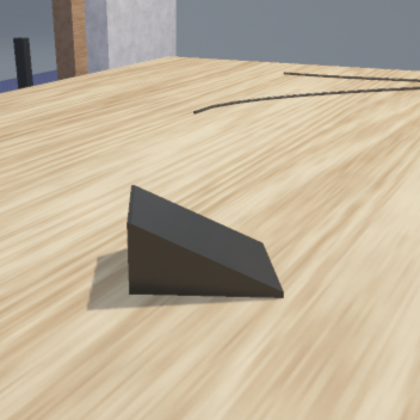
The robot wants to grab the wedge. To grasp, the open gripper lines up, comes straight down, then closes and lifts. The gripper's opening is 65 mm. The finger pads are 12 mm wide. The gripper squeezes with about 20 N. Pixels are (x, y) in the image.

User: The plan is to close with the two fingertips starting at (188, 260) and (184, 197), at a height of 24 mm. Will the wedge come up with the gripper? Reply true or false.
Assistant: true
